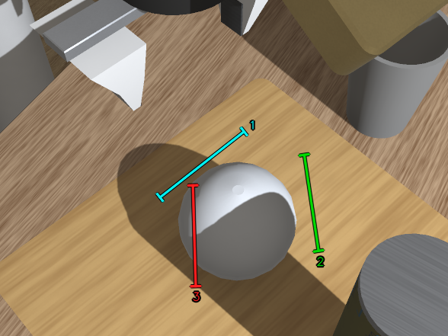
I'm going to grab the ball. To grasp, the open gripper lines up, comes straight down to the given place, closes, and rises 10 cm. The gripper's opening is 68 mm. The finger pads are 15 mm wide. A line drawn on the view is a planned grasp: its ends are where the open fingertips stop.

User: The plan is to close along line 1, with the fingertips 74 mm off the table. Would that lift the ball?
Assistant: No
